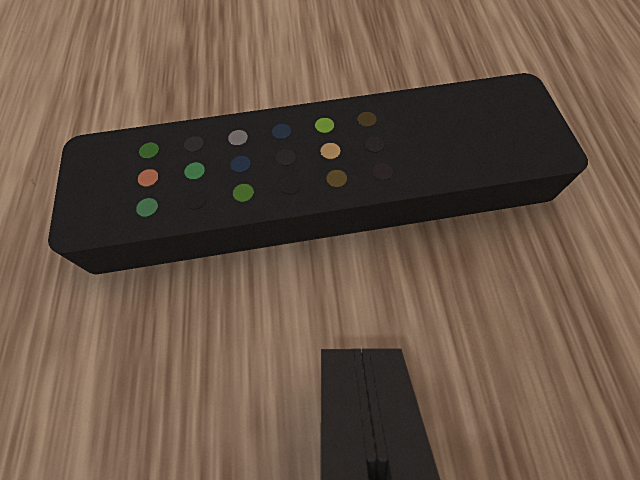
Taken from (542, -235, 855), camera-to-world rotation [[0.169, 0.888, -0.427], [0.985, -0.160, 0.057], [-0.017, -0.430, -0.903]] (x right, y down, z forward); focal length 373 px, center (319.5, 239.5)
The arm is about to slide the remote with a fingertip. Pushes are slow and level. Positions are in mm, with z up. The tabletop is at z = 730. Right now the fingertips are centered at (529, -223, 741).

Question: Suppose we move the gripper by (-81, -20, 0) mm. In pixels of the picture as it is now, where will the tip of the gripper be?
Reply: (263, 154)

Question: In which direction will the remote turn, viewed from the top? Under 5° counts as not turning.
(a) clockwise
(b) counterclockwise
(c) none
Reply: a

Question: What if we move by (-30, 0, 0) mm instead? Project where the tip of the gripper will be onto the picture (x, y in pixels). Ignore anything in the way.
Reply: (341, 268)
